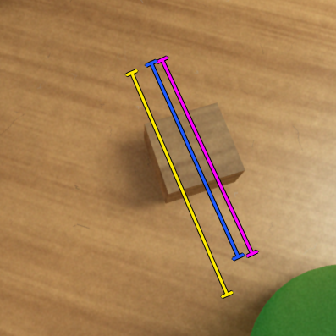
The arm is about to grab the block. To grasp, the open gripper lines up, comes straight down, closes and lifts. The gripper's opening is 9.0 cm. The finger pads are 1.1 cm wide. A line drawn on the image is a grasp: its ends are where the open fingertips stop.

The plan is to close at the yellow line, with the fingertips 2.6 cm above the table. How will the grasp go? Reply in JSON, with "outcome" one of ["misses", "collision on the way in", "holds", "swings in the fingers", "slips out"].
{"outcome": "misses"}
